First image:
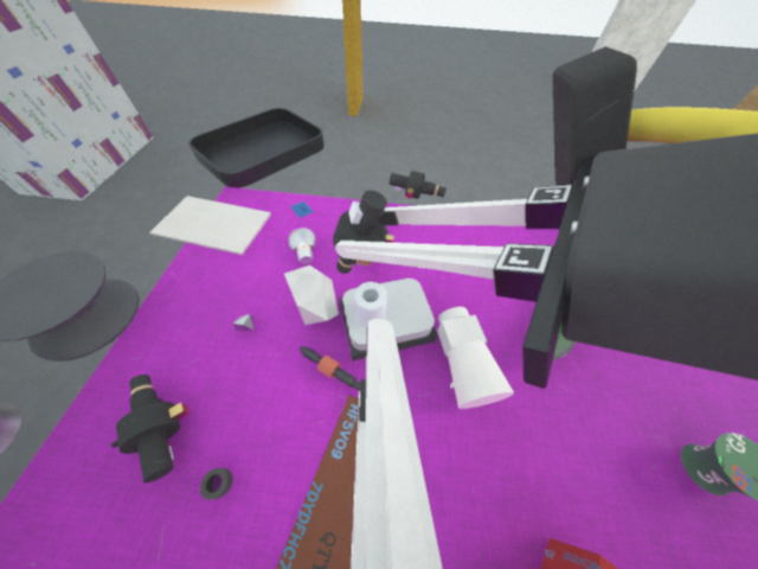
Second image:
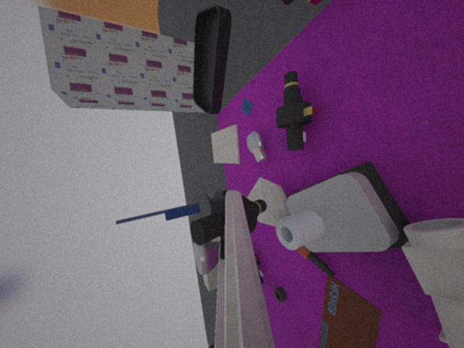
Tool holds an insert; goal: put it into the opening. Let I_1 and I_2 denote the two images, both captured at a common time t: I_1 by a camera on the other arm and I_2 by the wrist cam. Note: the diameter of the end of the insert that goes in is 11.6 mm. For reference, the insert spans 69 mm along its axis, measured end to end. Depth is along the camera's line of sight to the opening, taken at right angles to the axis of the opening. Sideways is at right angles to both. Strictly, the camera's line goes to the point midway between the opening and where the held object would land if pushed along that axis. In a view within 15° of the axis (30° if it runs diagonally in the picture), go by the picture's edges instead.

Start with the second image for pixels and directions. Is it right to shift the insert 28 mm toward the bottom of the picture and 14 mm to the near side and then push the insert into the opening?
Not yet. Tilt the insert's tail end 6° toward the top of the picture and 19° to the far side, pivoting on its tip. Then make that move, and slide it straight in.
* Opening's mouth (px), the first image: (370, 295)
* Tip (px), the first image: (343, 267)
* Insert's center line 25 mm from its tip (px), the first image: (352, 247)
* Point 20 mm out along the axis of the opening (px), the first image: (370, 278)
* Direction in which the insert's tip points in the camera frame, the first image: [-0.36, 0.52, 0.78]
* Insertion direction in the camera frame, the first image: [-0.03, 0.57, 0.82]
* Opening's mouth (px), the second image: (286, 234)
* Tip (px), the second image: (261, 205)
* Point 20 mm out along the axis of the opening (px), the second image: (266, 243)
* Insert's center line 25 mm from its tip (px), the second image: (244, 212)
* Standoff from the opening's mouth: 2 mm
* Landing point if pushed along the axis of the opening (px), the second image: (263, 204)
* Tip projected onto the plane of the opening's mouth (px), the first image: (343, 269)

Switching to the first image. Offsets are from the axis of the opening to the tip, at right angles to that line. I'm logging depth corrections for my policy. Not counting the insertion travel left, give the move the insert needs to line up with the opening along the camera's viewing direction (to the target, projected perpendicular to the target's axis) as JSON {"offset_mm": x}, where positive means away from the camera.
{"offset_mm": -25}

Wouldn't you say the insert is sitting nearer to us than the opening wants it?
No
